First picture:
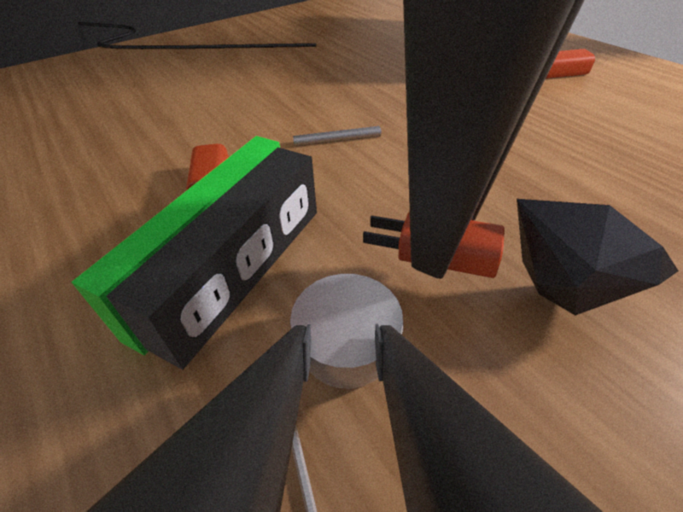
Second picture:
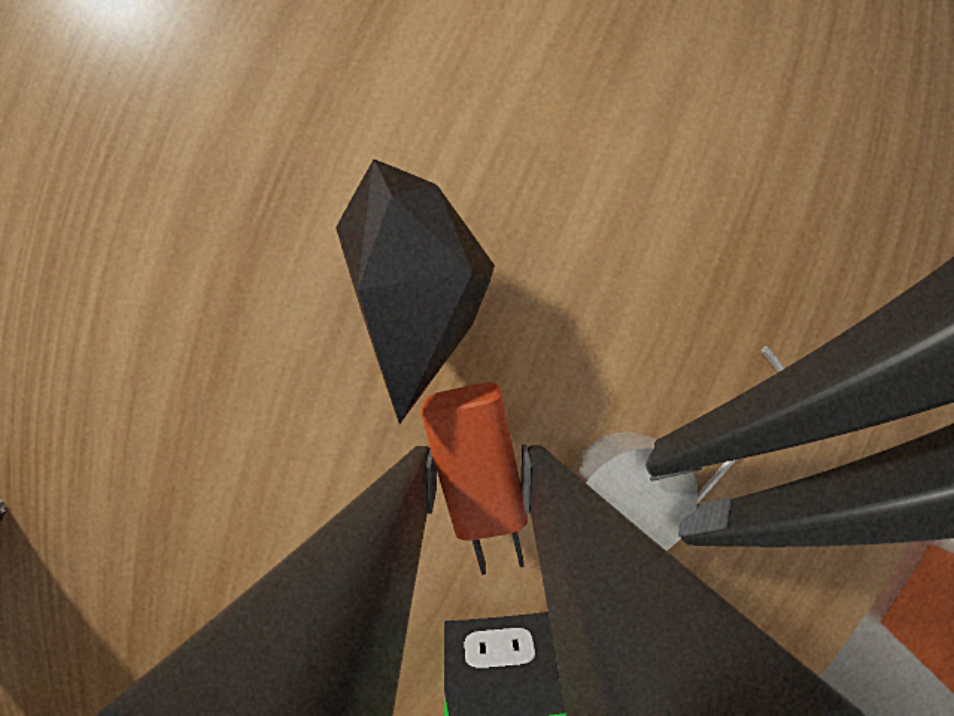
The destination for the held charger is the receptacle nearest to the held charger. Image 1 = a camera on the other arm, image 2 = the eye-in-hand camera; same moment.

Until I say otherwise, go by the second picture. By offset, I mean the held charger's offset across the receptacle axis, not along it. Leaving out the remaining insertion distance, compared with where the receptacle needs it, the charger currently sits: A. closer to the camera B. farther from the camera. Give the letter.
A

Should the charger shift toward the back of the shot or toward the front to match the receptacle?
Toward the back

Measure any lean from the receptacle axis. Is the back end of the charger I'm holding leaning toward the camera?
Yes.

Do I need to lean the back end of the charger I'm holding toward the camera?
No.

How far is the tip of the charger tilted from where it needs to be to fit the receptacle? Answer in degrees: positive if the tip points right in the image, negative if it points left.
+9°

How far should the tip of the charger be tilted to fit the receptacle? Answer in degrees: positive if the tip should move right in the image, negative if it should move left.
-9°

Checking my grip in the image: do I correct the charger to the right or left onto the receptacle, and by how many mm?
Left, 2.9 mm

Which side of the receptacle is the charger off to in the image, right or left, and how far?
Right, 2.9 mm
